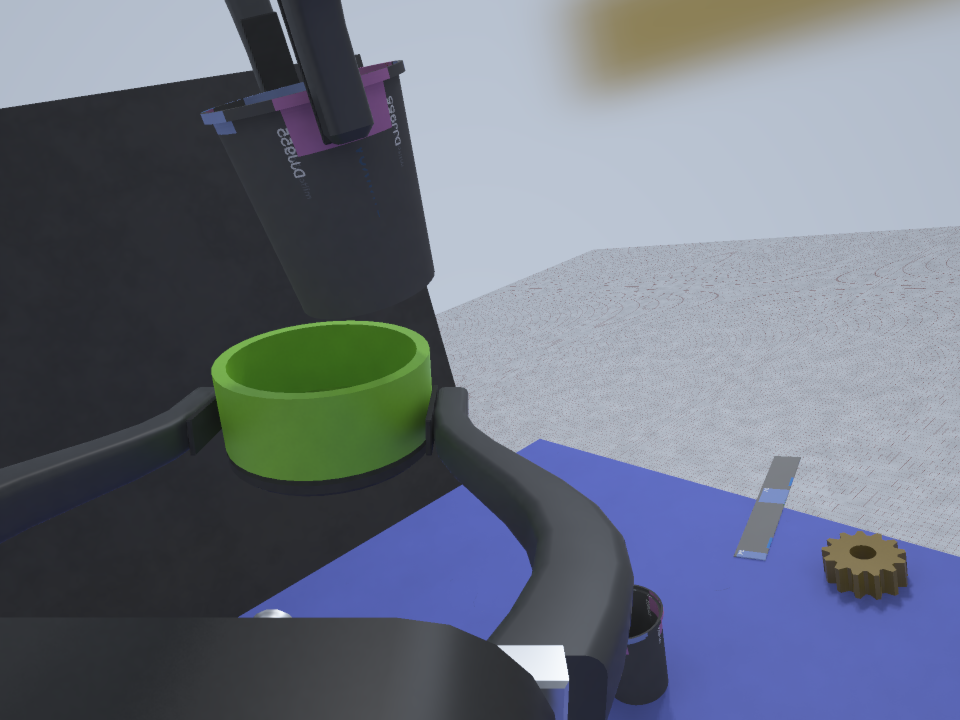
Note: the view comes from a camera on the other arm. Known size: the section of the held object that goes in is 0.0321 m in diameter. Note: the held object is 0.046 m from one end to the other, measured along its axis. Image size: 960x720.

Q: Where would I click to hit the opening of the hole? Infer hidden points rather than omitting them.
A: (323, 354)
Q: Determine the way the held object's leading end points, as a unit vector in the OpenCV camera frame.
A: [0.22, 0.86, 0.46]
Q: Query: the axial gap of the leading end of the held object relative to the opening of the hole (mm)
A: 14.4 mm
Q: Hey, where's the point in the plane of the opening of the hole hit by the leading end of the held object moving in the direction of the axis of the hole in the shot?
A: (374, 345)
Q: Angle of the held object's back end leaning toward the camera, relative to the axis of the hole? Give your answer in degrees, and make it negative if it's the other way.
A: 4
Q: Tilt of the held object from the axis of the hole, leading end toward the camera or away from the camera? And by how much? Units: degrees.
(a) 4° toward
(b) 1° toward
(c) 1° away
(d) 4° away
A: d
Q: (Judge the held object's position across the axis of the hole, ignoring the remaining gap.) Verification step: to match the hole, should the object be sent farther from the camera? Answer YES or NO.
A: NO
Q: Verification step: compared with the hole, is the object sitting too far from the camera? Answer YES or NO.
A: YES
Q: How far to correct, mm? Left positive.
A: 12.2 mm
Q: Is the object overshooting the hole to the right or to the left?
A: right
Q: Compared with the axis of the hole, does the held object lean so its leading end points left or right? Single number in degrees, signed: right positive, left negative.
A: 12
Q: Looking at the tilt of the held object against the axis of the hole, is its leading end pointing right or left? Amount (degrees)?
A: right, 12°
